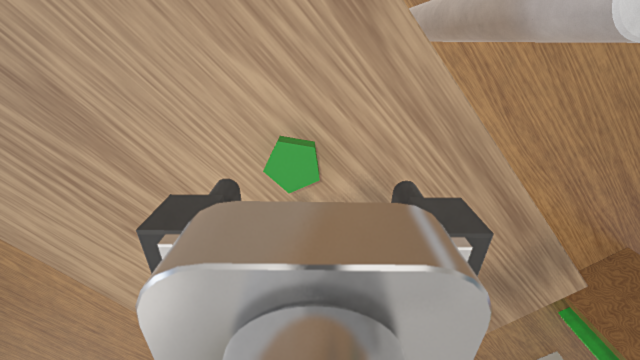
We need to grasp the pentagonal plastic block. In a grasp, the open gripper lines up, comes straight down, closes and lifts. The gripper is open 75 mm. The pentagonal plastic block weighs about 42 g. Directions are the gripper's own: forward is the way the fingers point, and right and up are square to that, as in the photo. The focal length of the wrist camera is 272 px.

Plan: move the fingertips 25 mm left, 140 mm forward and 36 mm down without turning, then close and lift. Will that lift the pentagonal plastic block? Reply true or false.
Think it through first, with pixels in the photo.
Open fingertips: (255, 157) and (329, 158)
Their height above the table: 23 mm
Way in: clear.
Between the pads: nothing. They close 4 mm short of it.
Answer: false

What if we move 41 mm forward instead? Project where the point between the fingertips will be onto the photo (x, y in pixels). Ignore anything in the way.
(317, 164)

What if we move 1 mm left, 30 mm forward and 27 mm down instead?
(314, 209)

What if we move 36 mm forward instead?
(317, 167)

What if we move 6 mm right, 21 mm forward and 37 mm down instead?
(326, 231)

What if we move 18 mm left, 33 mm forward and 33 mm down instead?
(288, 214)

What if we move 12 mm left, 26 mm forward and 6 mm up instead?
(295, 164)

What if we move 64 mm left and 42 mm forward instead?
(215, 162)

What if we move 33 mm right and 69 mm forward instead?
(362, 149)
